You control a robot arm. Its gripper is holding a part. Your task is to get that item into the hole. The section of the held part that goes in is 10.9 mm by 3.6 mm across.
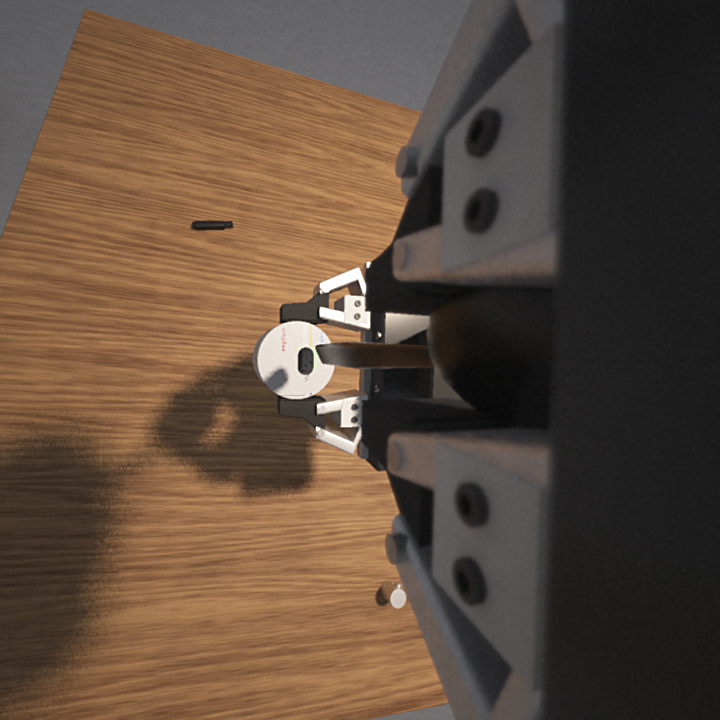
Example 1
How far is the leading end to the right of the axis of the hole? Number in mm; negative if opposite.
0
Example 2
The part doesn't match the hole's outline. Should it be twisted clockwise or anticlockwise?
clockwise
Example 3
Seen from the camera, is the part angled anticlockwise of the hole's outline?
Yes
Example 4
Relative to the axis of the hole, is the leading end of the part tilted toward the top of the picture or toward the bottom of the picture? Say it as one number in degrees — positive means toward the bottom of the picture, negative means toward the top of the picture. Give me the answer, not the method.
1
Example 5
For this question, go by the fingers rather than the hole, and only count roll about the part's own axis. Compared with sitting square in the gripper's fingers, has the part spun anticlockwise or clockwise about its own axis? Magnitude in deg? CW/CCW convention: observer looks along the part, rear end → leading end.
26° anticlockwise
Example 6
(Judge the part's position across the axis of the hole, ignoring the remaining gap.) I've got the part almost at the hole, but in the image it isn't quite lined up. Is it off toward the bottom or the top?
top
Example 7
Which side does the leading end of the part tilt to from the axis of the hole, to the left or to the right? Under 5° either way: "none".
none
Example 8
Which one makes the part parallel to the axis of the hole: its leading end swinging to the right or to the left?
Left
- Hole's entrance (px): (305, 361)
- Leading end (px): (319, 354)
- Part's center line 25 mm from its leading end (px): (331, 354)
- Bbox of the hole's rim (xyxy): [297, 347, 314, 375]
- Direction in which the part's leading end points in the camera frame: [-0.33, -0.02, 0.94]
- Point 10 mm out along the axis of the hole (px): (309, 361)
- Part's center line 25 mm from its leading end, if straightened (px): (333, 355)
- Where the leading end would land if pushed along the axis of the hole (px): (305, 353)
